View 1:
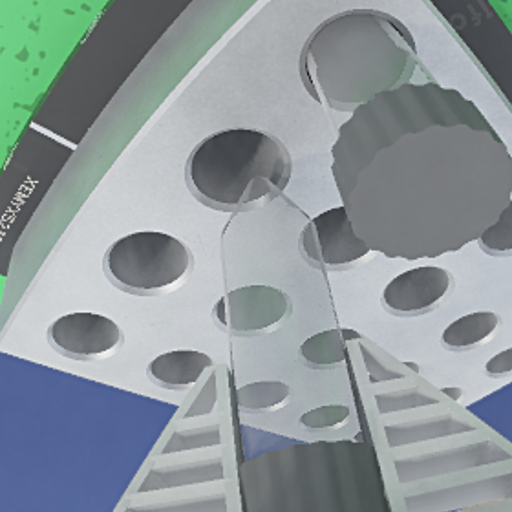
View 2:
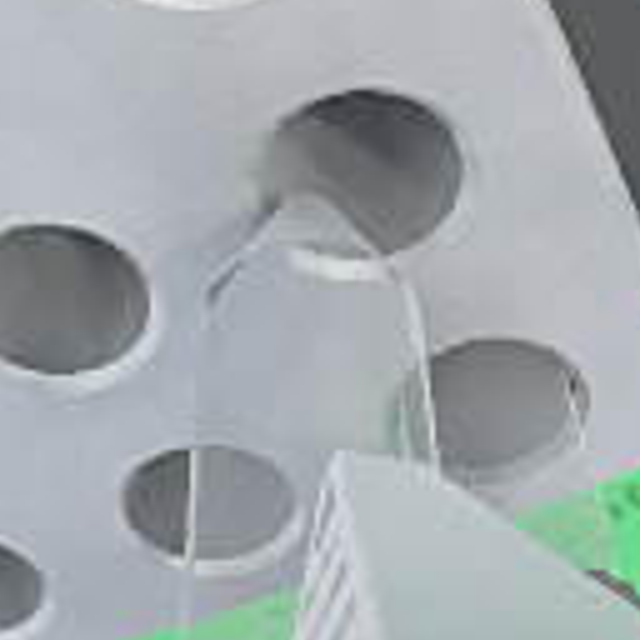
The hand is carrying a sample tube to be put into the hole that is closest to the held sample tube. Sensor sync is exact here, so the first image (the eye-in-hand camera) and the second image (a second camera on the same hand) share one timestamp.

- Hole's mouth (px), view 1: [238, 172]
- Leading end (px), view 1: [259, 185]
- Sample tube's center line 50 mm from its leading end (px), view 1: [291, 380]
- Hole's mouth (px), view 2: [361, 187]
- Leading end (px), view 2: [306, 212]
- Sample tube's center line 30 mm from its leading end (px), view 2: [313, 425]
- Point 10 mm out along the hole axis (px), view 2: [369, 251]
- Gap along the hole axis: 0.2 mm
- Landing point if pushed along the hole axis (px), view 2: [306, 211]
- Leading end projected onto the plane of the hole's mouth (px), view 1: [259, 184]
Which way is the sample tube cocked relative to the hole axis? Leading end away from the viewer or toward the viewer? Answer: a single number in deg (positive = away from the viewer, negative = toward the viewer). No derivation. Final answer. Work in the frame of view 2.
1
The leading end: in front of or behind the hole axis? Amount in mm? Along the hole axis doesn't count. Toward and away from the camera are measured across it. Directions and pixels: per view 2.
Behind, 2.2 mm
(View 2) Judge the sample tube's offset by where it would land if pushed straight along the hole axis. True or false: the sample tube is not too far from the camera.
False
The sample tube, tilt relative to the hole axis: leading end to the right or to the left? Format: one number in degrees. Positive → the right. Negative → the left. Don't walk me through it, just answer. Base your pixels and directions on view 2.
1
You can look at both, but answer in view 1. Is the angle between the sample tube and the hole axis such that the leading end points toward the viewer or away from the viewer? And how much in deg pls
Toward, 2 deg
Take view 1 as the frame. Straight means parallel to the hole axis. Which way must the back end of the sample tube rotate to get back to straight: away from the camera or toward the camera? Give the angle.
Toward the camera, 2°
